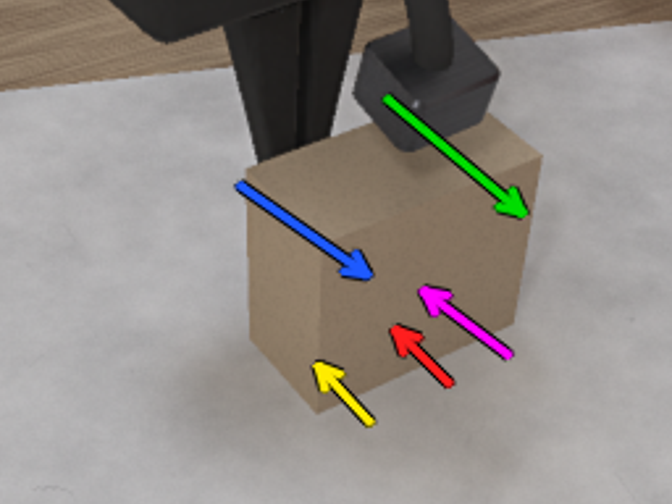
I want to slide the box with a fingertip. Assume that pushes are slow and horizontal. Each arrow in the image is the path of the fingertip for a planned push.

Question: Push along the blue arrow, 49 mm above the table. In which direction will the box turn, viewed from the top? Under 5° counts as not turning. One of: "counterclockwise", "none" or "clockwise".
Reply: counterclockwise
